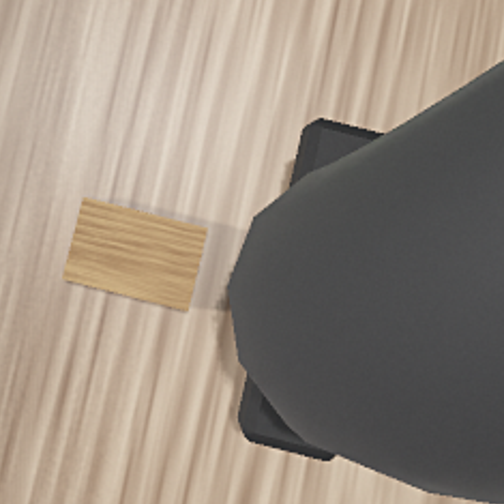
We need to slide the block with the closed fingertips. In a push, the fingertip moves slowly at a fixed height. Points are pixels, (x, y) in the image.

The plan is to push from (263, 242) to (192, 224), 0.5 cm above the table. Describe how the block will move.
It slides, and turns counterclockwise by about 10° (seen from above).
